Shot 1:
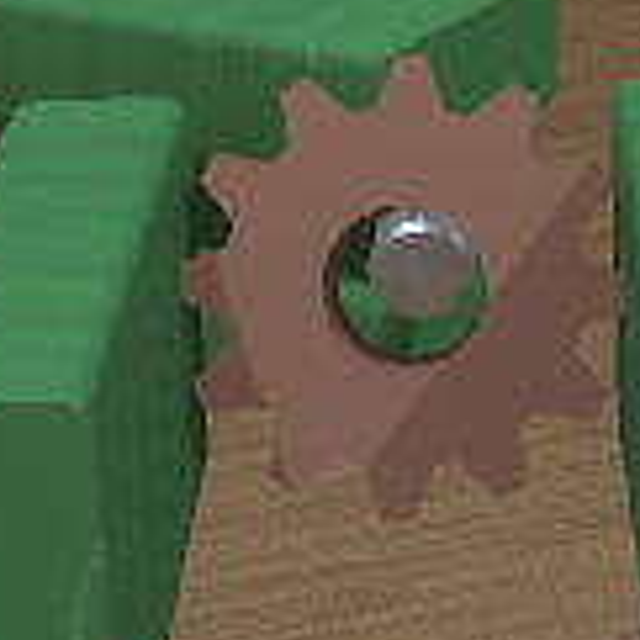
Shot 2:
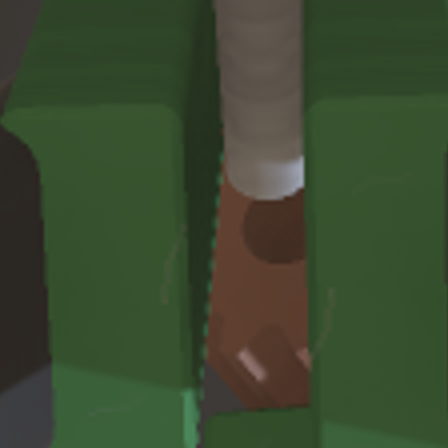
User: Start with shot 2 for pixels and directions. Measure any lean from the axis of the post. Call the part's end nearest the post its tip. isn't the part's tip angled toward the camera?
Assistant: yes
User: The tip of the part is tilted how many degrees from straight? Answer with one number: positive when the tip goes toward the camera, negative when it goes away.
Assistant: +3°
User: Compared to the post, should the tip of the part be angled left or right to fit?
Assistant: Right.
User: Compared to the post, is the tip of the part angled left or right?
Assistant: Left.
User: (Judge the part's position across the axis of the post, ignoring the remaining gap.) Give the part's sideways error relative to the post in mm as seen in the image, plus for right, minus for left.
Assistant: +2 mm
